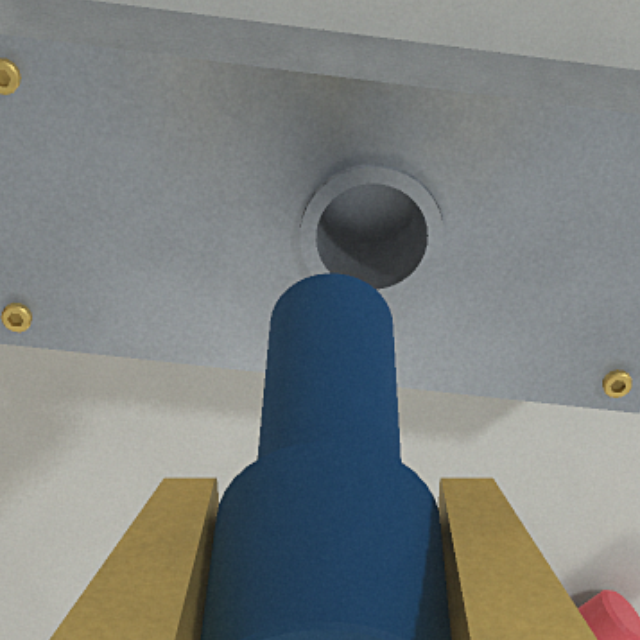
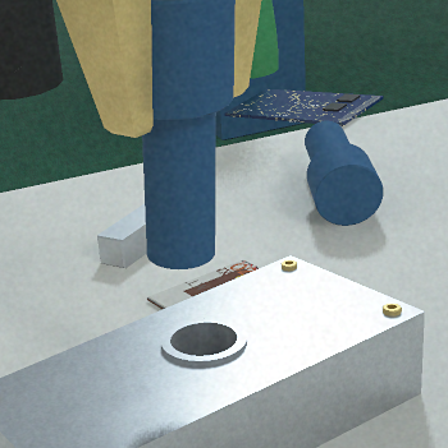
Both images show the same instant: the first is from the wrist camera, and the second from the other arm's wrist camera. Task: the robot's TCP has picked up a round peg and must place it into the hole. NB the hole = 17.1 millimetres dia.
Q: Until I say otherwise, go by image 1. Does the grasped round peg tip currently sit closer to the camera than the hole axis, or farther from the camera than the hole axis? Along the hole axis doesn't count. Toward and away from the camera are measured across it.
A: Farther
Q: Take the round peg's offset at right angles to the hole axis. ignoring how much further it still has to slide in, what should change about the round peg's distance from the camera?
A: make it closer
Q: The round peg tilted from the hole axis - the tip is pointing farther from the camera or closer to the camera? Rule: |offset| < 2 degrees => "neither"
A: Closer
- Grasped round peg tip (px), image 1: (331, 327)
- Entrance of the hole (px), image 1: (371, 238)
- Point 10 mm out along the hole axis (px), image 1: (373, 265)
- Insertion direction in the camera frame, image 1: [0.01, -0.59, 0.80]
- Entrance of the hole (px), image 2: (203, 338)
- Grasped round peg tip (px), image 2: (180, 252)
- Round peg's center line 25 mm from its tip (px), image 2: (179, 157)
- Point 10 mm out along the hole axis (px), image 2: (200, 305)
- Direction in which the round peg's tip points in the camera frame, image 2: [0.12, 0.83, 0.54]
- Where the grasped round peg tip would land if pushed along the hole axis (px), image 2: (189, 348)
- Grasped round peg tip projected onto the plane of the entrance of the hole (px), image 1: (333, 244)
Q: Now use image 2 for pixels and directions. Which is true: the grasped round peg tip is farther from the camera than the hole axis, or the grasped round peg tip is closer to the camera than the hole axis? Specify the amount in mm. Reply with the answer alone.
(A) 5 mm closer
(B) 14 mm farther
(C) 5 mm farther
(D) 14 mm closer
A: A
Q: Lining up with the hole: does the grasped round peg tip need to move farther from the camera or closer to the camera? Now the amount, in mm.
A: 5 mm farther
